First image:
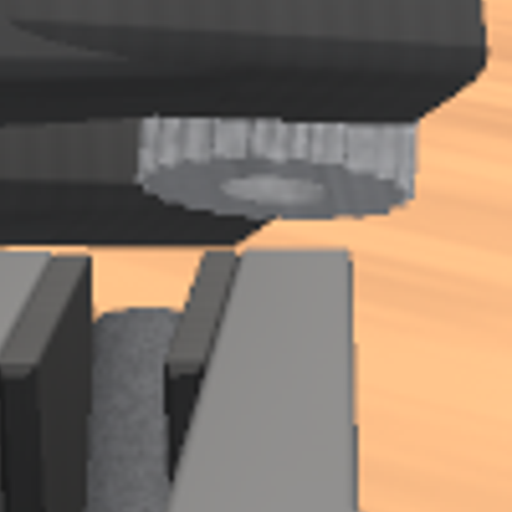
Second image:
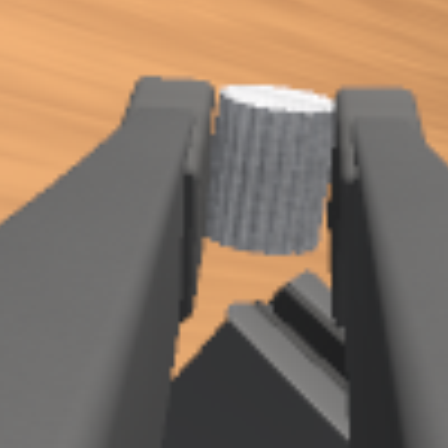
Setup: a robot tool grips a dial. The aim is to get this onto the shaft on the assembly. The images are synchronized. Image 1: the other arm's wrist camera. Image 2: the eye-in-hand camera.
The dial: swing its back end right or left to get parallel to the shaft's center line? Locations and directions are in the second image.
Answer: Left
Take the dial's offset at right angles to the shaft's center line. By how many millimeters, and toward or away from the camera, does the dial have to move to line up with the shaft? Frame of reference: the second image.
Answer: 6.4 mm toward the camera.
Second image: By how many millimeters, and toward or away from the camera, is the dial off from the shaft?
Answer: 6.4 mm away from the camera.
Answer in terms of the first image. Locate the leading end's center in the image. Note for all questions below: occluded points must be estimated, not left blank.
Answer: (276, 190)
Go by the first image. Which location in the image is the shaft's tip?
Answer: (151, 321)
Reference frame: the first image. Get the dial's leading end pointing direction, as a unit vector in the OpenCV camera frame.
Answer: [-0.04, 0.95, -0.32]
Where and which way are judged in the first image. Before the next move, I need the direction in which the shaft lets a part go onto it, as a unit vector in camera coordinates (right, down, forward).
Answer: [0.01, 0.92, -0.39]
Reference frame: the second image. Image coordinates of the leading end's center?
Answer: (259, 236)
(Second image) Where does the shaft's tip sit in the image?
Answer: (250, 309)
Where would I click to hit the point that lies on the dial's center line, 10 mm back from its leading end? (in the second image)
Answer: (270, 162)
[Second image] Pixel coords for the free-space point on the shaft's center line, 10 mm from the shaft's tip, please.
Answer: (254, 234)
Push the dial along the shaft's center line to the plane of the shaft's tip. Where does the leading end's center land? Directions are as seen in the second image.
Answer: (256, 292)
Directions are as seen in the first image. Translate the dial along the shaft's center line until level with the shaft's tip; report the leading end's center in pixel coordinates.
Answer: (272, 331)
